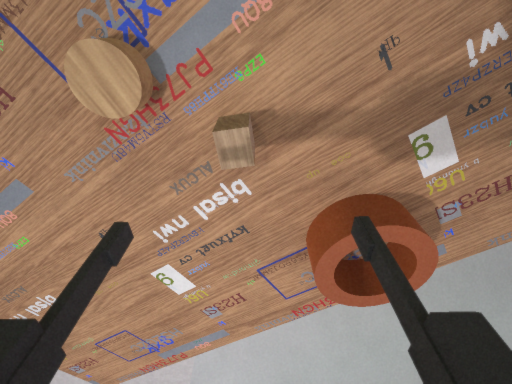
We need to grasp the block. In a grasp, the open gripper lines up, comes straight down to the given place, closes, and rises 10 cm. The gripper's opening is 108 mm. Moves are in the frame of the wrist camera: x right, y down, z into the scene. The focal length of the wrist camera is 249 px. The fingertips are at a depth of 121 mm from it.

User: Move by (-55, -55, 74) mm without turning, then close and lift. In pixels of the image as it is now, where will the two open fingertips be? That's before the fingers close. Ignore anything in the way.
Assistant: (109, 145) and (245, 142)

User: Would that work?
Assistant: No
